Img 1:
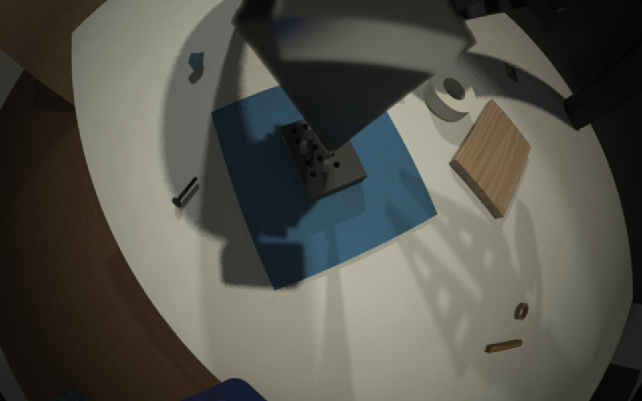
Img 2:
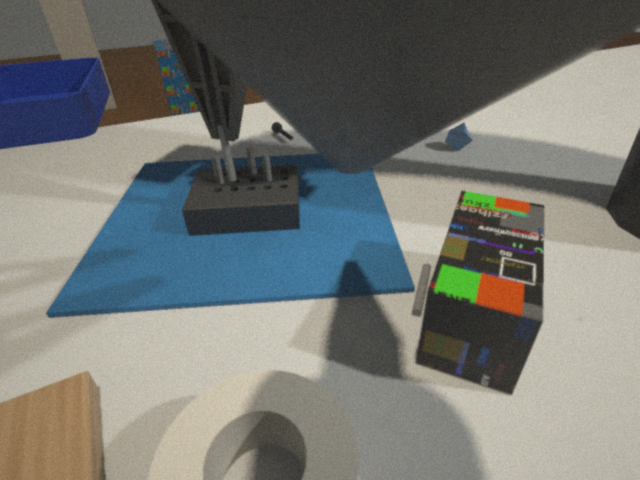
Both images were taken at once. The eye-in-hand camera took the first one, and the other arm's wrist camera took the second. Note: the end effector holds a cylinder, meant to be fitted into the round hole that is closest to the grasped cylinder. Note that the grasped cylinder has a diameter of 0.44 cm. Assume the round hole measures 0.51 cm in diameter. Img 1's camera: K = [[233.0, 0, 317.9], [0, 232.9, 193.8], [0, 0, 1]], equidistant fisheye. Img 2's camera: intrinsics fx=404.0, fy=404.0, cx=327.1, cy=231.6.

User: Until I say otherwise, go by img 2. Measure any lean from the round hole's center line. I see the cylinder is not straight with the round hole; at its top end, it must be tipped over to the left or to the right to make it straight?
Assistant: It must be tipped to the right.
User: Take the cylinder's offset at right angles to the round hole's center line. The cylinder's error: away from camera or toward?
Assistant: Away from the camera.
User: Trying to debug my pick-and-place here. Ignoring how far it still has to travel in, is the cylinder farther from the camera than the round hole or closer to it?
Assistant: Farther
